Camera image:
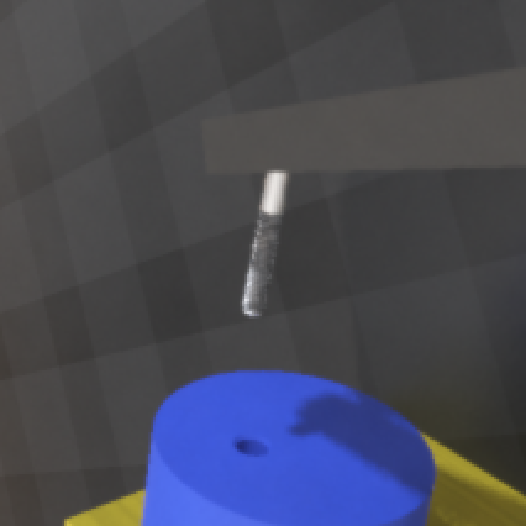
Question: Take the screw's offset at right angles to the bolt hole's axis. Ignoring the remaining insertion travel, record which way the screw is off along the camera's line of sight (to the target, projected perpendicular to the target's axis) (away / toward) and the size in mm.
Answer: Toward, 2.1 mm
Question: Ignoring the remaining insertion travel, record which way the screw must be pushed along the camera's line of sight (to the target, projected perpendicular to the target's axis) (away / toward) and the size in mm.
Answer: Away, 2.1 mm
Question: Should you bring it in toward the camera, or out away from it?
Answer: Out away from it
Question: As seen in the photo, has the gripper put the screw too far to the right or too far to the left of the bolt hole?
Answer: It has put it too far to the left.
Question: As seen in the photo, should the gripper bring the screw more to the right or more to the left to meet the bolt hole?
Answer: It should bring it more to the right.
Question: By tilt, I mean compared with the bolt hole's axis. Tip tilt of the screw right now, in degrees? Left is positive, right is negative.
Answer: +2°
